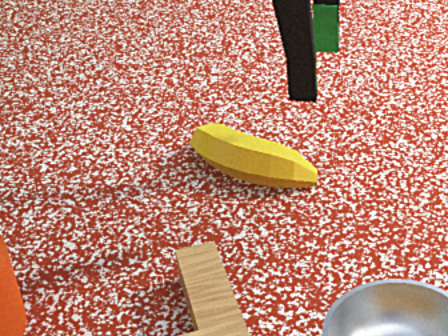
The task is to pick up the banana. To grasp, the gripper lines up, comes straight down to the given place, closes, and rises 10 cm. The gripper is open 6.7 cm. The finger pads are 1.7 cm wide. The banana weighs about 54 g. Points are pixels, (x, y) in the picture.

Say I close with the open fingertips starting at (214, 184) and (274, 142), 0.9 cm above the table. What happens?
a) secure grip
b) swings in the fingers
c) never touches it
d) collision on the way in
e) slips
a
